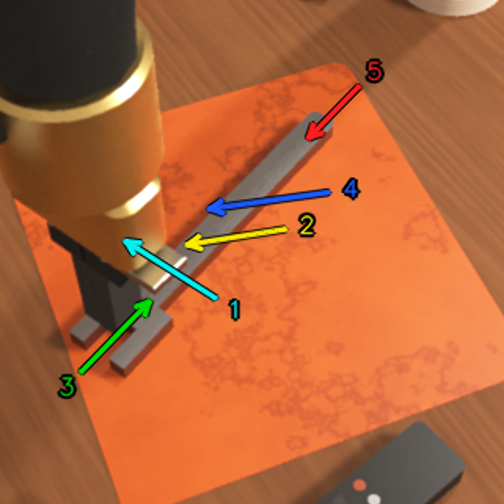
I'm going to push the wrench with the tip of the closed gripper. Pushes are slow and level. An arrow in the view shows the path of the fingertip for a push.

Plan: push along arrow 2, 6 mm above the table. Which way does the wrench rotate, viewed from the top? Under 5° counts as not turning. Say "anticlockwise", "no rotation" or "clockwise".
no rotation
